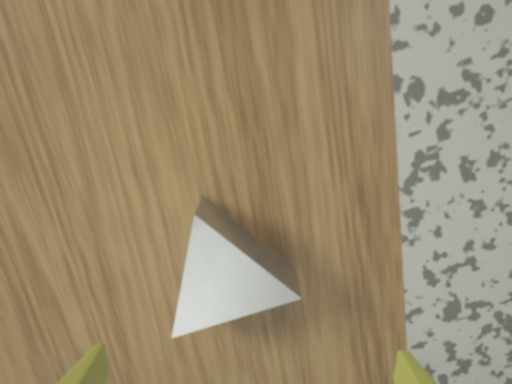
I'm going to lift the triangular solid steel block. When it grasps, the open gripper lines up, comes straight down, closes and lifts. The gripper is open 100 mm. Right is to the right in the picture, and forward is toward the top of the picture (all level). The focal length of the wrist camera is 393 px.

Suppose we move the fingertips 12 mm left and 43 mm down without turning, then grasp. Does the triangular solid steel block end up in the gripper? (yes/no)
no

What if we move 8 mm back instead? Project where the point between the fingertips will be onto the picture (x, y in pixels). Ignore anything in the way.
[251, 379]

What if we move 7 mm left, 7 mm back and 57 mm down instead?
[239, 286]

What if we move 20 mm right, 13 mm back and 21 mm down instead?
[301, 350]

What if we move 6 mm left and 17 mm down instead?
[238, 328]

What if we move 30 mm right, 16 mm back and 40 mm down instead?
[319, 326]

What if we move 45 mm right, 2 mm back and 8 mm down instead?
[374, 351]

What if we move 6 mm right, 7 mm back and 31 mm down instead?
[266, 320]
